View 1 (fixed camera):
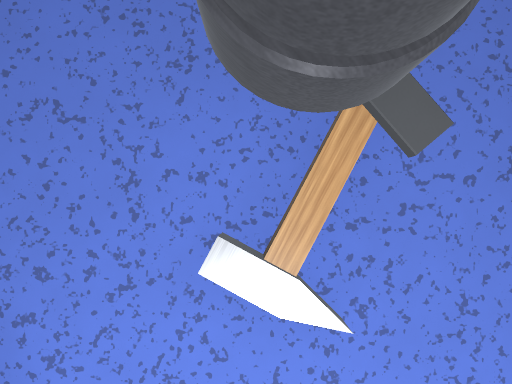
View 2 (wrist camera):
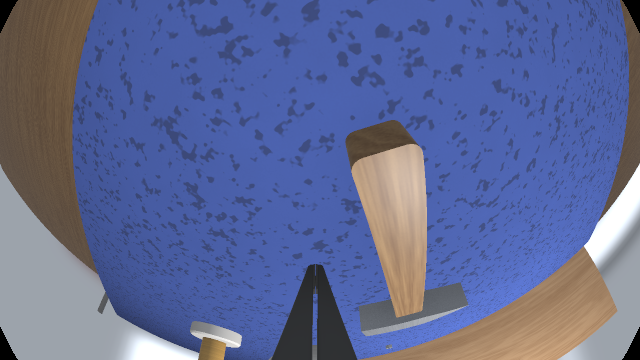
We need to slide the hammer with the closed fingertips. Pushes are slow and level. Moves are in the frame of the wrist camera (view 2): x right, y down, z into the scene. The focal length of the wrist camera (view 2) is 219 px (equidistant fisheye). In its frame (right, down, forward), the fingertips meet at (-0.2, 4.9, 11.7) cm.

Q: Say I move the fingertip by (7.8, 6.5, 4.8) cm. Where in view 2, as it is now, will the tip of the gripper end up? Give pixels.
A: (403, 306)

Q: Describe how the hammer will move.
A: It slides, and turns clockwise by about 20° (seen from above).
